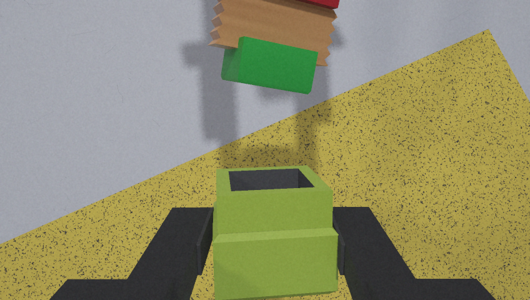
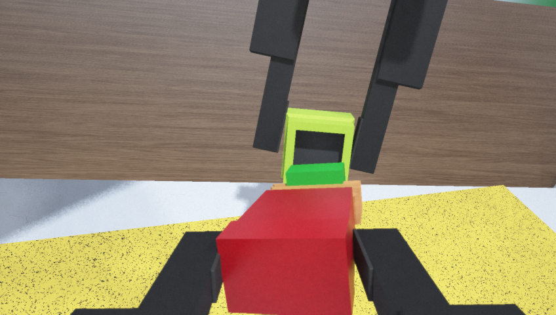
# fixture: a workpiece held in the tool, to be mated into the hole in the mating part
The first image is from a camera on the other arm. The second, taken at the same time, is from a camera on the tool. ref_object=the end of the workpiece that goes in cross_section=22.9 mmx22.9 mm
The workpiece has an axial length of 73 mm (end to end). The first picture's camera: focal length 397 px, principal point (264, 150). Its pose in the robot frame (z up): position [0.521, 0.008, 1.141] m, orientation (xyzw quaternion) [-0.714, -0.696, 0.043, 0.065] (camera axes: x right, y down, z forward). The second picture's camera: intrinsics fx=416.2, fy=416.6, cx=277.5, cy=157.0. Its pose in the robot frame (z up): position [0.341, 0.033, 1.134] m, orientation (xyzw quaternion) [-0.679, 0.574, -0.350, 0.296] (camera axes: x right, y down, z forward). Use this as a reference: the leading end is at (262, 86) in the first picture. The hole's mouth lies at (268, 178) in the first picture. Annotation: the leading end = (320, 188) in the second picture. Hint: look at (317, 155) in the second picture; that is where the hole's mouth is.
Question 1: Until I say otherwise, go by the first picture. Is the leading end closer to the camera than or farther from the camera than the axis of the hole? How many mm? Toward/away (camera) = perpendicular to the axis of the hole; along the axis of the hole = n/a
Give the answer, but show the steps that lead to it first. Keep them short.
The first picture: leading end at (262, 86), hole at (268, 178)
The second picture: leading end at (320, 188), hole at (317, 155)
Let g be the gap along the axis, d the offset away from the first picture's camera, and s the offset to the right in the first picture
s ≈ -1.2 mm
In the first picture it looks 29.0 mm out along the axis: 0.97 g + 0.25 d = 29.0
In the second picture it looks 14.2 mm out along the axis: 0.27 g + 0.9 d - 0.35 s = 14.2
Solving: g = 28.1 mm, d = 6.9 mm
Answer: 6.9 mm farther
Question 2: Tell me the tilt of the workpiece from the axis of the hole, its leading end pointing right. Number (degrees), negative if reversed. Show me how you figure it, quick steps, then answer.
Leading end at (262, 86)
20 mm back along its center line: (273, 22)
If it were straight, that would be at (261, 20)
The difference has a component of 11.8 px right
At about 3.25 px/mm, that's 11.8 / 3.25 = 3.6 mm
Its back end leans asin(3.6 / 20) = 10° that way, so its leading end points left
Answer: -10
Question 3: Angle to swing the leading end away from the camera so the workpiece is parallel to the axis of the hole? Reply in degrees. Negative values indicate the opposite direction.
+2
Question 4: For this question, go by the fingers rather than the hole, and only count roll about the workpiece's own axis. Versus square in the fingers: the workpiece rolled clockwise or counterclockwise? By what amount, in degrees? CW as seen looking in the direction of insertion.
5° counterclockwise
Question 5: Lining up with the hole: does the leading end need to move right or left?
Right
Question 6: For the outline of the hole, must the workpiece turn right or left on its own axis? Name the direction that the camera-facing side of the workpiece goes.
Left
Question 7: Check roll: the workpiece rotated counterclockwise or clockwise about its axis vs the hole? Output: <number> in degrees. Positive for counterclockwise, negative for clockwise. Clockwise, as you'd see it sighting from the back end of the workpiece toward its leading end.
+11
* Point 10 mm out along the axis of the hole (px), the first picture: (267, 147)
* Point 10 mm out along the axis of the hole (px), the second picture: (318, 161)
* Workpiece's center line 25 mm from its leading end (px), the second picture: (311, 210)
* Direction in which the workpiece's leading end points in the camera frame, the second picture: [0.23, -0.26, 0.94]
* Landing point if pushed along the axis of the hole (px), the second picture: (317, 168)
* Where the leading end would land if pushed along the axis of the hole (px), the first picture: (264, 173)
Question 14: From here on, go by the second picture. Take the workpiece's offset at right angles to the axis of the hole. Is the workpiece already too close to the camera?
No
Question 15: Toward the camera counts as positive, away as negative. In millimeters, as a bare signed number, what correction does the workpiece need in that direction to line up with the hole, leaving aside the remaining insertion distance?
6.8
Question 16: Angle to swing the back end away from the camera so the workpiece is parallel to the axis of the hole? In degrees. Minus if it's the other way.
+2
